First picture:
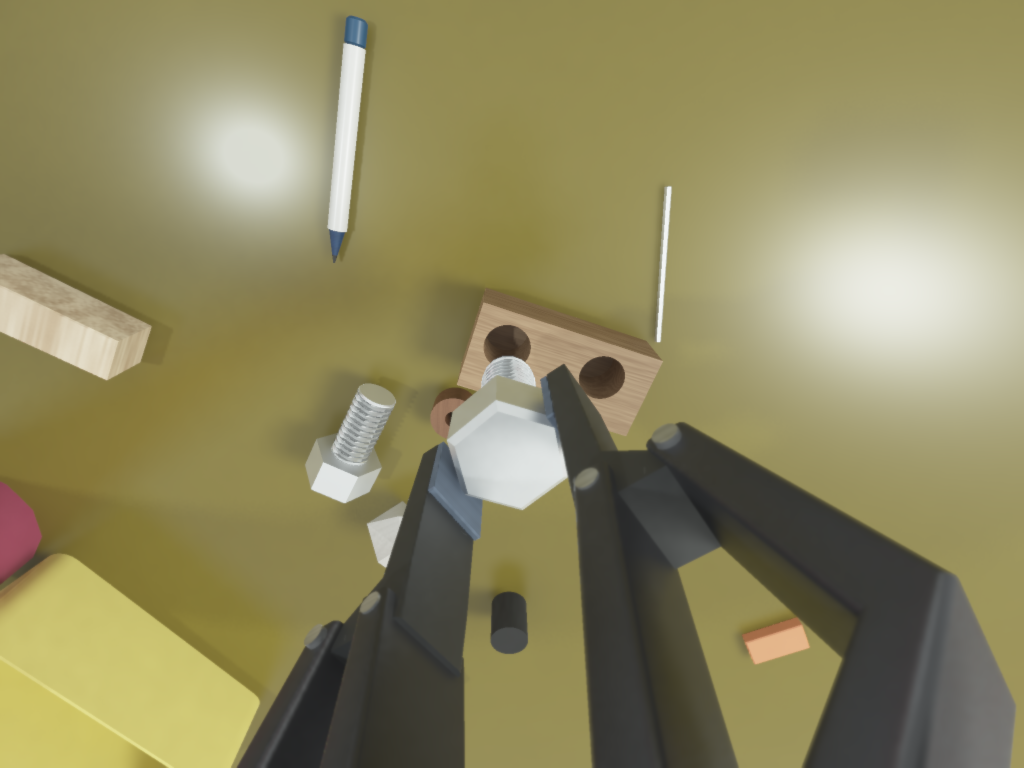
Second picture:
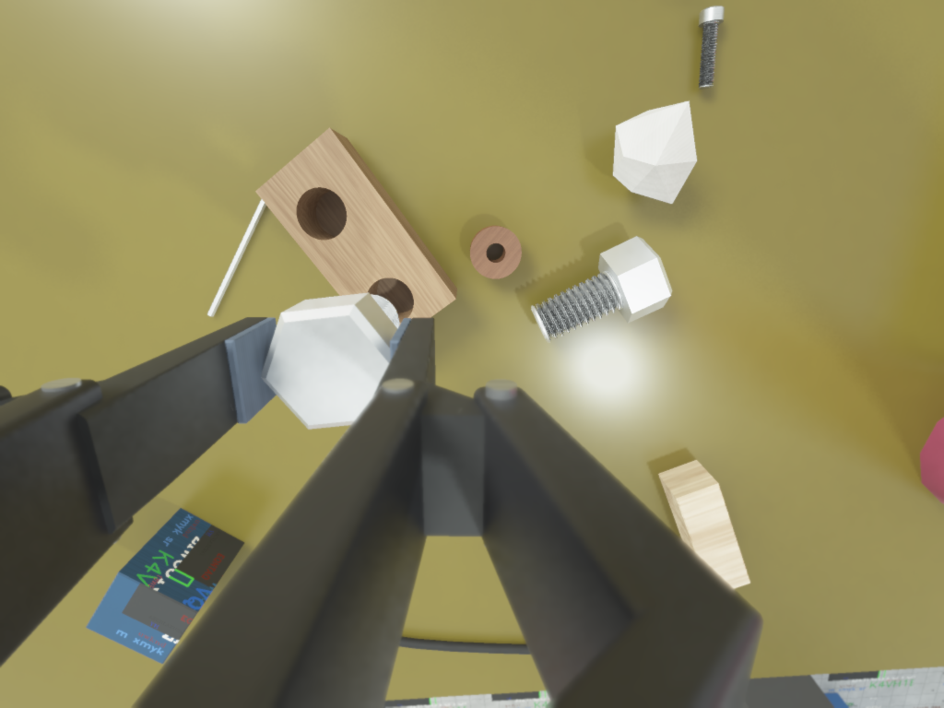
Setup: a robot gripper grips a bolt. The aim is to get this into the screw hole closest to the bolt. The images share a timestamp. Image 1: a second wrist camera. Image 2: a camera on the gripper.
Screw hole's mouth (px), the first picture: (507, 347)
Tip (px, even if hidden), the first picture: (508, 379)
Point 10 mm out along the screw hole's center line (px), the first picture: (507, 355)
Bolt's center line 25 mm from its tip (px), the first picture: (508, 409)
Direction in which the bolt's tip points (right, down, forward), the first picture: [0.00, -0.41, 0.91]
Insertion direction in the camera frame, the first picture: [0.00, -0.41, 0.91]
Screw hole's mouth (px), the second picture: (389, 301)
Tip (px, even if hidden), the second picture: (373, 320)
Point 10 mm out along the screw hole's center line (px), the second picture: (386, 306)
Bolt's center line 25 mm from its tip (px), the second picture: (357, 338)
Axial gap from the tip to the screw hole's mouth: 37.4 mm
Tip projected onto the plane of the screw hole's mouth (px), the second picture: (389, 301)
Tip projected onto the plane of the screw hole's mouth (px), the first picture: (507, 347)
